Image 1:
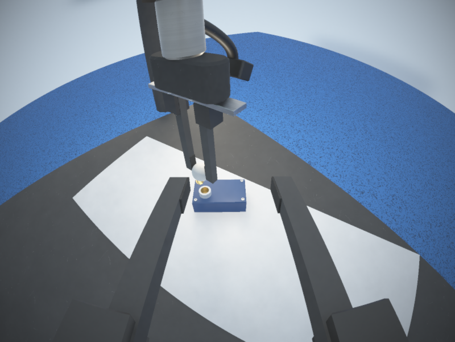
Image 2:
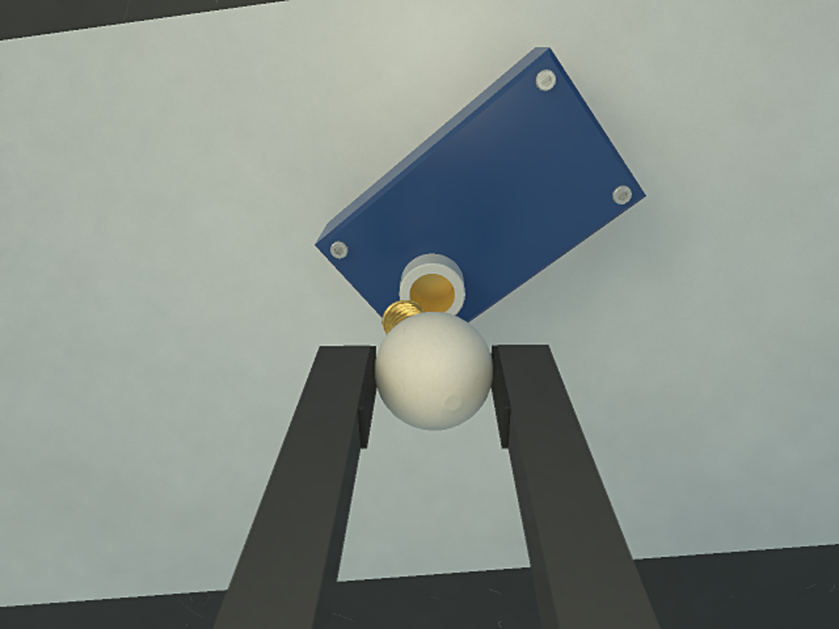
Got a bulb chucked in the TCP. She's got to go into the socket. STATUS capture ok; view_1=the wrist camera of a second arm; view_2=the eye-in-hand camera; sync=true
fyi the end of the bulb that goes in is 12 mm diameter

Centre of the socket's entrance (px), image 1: (204, 190)
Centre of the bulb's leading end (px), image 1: (199, 181)
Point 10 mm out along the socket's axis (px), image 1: (204, 186)
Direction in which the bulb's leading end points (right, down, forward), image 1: [-0.18, 0.52, 0.83]
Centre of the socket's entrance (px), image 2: (432, 295)
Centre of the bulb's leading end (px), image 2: (402, 319)
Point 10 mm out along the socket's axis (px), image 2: (432, 308)
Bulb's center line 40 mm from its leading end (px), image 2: (451, 400)
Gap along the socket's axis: 16 mm
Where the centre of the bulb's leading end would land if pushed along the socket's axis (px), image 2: (405, 296)
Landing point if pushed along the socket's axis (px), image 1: (200, 188)

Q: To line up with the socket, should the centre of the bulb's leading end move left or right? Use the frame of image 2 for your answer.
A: Right

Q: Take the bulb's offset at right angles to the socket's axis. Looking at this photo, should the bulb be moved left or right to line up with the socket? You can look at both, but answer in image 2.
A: It should be moved right.

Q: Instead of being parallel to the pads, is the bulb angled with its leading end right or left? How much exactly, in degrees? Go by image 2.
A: Left, 17°

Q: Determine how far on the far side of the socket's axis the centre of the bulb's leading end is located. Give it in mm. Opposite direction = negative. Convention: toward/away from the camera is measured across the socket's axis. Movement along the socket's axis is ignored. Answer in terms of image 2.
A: 1

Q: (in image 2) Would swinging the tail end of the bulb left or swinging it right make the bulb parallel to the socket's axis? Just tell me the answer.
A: Left

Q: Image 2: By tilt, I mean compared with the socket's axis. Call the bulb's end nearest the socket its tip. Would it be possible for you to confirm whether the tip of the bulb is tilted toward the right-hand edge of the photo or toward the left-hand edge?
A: It is tilted toward the left-hand edge.
